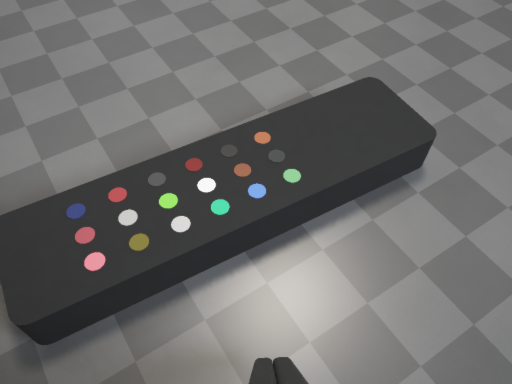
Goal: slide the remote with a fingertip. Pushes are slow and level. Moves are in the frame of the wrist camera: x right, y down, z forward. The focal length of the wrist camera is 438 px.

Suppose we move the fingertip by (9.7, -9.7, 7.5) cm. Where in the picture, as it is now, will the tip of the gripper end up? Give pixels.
(467, 105)

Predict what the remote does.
It slides along with almost no turn.

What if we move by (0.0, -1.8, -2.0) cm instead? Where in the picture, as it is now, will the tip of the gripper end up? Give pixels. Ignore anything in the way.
(275, 330)

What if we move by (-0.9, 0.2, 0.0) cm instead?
(244, 373)

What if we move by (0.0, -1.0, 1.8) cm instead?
(270, 319)

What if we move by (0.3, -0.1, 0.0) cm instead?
(281, 366)
